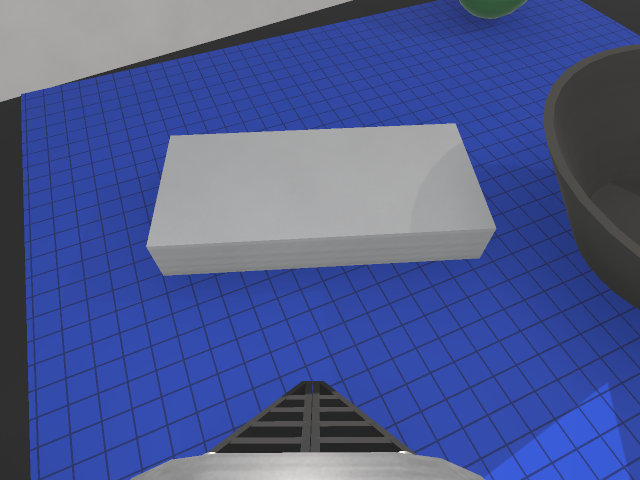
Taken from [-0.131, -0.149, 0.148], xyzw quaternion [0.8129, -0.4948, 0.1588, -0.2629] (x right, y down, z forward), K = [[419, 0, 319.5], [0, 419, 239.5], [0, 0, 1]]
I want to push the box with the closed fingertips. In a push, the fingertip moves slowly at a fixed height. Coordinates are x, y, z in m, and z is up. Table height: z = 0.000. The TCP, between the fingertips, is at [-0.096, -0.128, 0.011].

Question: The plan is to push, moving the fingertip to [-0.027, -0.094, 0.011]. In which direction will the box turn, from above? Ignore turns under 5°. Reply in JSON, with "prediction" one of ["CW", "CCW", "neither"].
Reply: {"prediction": "neither"}

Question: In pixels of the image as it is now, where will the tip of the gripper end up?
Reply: [318, 204]

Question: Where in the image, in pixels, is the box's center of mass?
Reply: [318, 194]

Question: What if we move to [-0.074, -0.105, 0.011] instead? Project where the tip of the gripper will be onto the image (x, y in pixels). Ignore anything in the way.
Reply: [284, 302]
